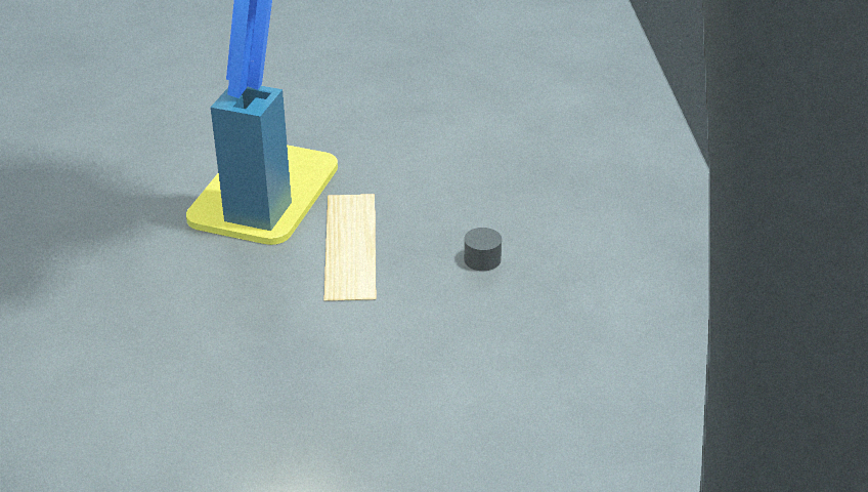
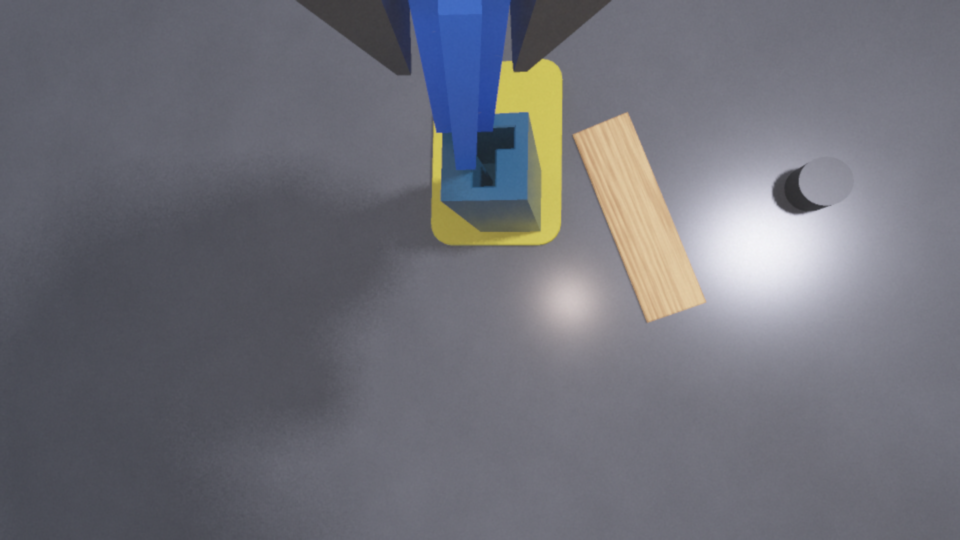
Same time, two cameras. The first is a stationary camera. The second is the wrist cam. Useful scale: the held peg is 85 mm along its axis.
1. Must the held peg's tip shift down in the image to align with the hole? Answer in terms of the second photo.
Yes

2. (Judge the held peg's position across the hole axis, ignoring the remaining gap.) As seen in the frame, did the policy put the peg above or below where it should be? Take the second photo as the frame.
Above

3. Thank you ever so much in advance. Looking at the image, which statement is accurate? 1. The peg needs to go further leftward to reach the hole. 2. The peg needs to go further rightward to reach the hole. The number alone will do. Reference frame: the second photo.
2

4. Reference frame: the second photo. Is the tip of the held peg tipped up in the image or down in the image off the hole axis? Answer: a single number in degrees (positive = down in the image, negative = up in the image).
-1

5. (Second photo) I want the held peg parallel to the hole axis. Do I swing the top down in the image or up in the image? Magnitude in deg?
Up, 1°

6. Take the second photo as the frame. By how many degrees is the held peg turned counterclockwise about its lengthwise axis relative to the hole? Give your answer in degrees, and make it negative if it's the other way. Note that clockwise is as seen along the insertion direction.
3
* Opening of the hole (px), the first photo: (246, 98)
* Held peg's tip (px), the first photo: (239, 87)
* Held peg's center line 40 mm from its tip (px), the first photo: (246, 21)
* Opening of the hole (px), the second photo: (484, 156)
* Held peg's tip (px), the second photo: (464, 141)
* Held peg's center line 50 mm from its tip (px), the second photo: (462, 67)
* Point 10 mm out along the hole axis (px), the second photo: (478, 147)
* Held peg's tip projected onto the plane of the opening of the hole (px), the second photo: (466, 144)
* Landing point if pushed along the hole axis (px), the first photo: (240, 92)
